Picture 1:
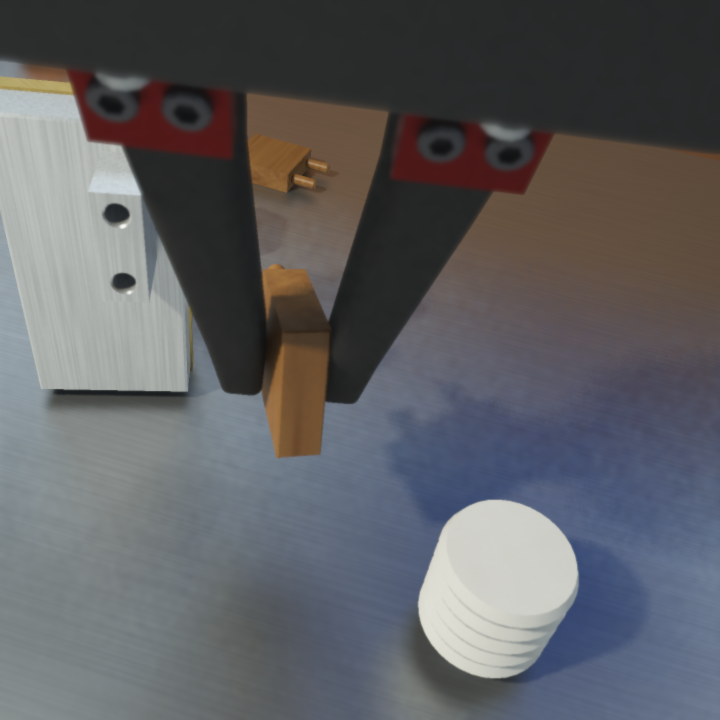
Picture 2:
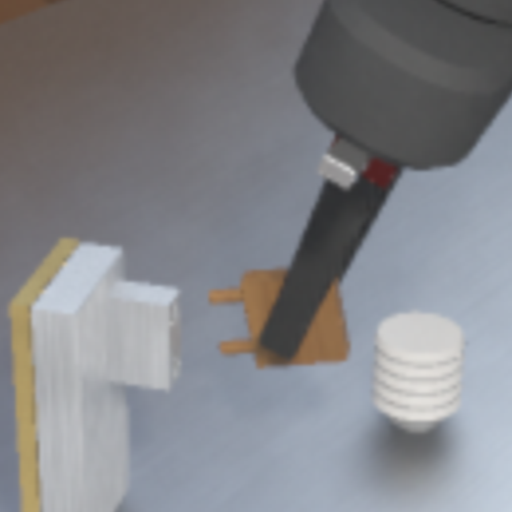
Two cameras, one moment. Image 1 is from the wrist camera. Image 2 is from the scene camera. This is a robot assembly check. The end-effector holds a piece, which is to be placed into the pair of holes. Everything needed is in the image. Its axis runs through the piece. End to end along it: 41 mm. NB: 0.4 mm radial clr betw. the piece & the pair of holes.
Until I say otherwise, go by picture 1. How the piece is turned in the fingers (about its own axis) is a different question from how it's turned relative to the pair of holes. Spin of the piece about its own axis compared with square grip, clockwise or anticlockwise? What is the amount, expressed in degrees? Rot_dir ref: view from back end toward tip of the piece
Anticlockwise, 2°
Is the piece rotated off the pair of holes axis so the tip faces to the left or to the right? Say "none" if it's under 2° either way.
Left
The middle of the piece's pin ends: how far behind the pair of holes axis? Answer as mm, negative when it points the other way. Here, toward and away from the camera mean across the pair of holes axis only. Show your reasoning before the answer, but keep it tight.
Picture 1: tip at (274, 306), pair of holes at (120, 250)
Picture 2: tip at (215, 323), pair of holes at (175, 340)
Let g be the gap along the axis, d the offset away from picture 1's camera, and s the offset to the right in picture 1
s ≈ 36.8 mm
In picture 1 it looks 3.3 mm out along the axis: 0.57 g + 0.81 d - 0.15 s = 3.3
In picture 2 it looks 11.8 mm out along the axis: 0.97 g + 0.11 d + 0.23 s = 11.8
Solving: g = 2.4 mm, d = 9.2 mm
=> 9.2
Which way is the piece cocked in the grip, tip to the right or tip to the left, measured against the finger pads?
Left
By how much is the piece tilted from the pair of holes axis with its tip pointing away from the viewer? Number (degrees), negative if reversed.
12
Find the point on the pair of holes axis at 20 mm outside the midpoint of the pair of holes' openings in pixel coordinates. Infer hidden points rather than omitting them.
(107, 303)
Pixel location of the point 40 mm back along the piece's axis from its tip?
(301, 393)
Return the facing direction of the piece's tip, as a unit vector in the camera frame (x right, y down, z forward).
[-0.24, -0.52, 0.82]
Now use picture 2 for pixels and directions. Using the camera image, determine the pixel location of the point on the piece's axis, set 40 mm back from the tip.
(337, 313)
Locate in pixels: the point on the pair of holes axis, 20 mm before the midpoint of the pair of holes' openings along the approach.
(239, 350)
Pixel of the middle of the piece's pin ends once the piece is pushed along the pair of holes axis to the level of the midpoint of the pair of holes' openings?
(208, 322)
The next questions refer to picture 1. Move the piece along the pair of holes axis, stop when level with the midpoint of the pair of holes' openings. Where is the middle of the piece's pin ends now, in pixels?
(274, 300)
